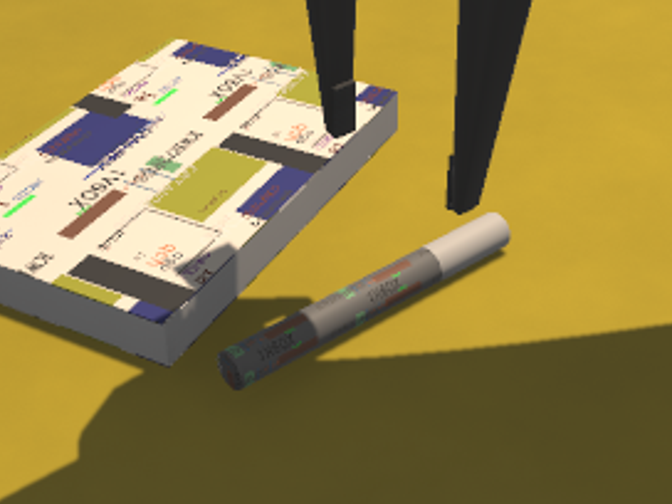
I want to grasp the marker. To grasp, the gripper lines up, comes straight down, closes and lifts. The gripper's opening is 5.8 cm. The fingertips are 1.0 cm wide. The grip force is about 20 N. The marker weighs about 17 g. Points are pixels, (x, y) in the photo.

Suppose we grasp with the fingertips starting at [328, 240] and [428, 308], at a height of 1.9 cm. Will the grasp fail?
Yes
